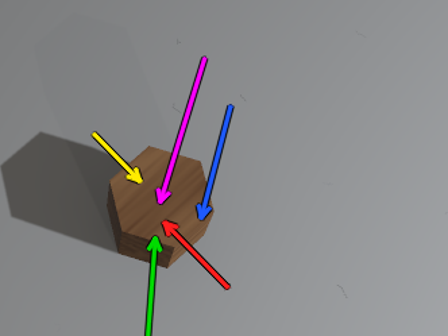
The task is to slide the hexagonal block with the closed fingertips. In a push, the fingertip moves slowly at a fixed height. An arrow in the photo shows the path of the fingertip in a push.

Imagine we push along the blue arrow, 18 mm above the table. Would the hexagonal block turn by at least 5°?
Yes
